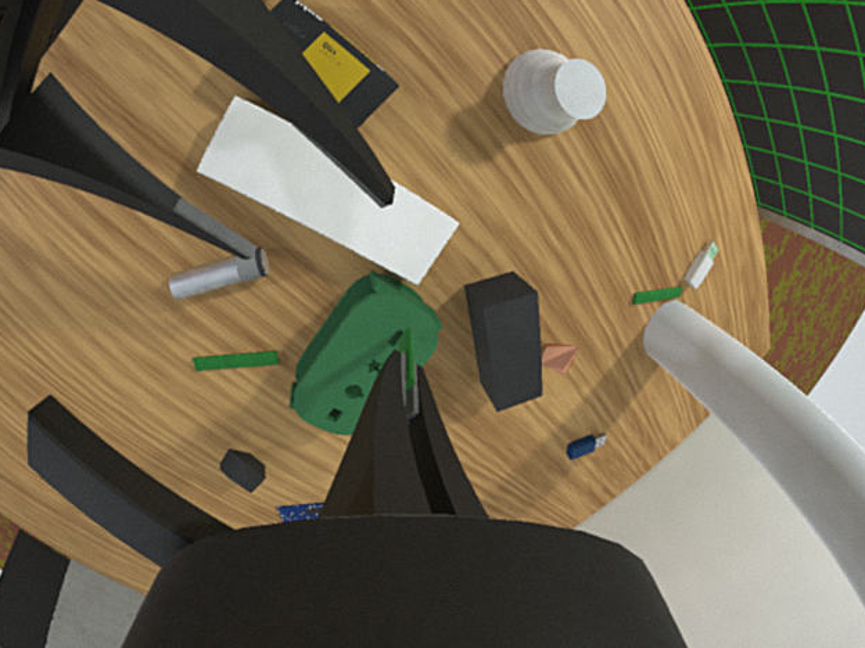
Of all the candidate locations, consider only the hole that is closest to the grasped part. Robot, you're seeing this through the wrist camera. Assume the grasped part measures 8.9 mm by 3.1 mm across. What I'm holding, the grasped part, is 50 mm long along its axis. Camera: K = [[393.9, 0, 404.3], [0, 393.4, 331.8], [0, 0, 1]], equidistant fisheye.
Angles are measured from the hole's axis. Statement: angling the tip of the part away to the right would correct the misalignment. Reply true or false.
false
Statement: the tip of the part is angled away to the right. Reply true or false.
true
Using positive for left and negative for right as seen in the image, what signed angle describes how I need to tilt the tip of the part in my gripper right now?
7.6°
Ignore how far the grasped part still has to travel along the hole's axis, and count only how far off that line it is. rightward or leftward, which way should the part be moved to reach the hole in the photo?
leftward
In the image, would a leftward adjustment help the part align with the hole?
Yes
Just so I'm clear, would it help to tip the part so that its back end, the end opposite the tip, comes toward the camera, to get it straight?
No
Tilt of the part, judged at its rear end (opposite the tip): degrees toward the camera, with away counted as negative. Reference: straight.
11.4°
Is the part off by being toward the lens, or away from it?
Toward the lens, 3.1 mm.
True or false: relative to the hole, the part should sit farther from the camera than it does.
True
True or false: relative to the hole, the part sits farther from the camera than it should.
False
